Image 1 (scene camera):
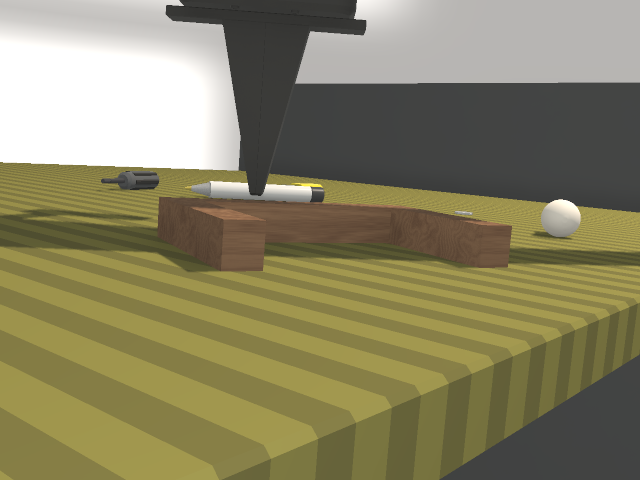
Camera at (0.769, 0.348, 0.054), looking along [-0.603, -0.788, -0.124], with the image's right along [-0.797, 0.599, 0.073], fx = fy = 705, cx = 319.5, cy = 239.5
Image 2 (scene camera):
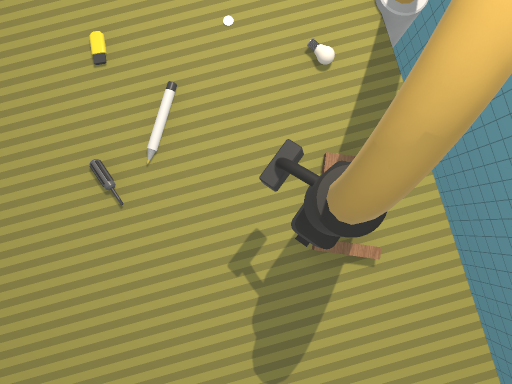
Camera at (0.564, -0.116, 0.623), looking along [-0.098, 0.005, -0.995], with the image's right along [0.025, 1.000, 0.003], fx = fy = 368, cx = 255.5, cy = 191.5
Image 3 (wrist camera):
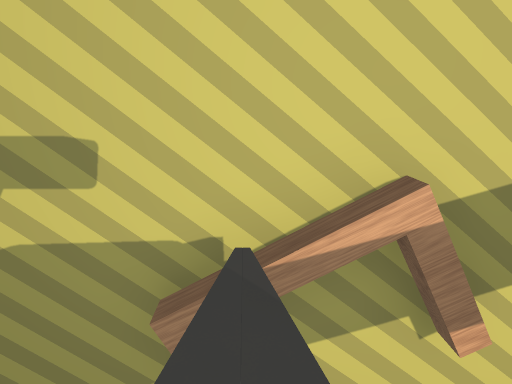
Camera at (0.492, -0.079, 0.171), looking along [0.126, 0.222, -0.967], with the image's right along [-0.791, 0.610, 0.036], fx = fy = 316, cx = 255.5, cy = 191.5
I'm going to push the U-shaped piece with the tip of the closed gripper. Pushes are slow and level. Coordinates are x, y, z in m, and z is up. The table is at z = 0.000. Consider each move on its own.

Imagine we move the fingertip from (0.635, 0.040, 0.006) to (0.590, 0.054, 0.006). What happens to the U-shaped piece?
It slides, and turns counterclockwise by about 10° (seen from above).

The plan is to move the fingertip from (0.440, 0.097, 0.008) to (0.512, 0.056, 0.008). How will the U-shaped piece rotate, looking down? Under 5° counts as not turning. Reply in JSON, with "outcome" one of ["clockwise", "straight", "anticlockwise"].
{"outcome": "clockwise"}

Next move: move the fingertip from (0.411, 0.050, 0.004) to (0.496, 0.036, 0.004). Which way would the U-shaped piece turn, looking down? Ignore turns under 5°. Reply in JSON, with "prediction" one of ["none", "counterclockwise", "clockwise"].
{"prediction": "none"}

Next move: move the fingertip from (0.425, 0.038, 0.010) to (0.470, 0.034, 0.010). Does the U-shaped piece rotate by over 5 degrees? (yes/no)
no

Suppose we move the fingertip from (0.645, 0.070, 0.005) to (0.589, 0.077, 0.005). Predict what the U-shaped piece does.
It slides, and turns counterclockwise by about 10° (seen from above).

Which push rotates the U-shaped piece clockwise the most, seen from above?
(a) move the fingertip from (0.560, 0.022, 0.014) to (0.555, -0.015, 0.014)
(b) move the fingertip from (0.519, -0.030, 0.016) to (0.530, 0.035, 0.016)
(a)

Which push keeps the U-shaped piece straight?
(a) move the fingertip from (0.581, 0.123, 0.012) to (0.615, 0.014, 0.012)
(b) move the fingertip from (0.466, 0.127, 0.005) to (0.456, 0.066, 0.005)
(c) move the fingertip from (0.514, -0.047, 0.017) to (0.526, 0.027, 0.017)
(c)

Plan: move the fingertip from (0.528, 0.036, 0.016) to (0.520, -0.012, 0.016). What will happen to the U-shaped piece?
It slides along with almost no turn.
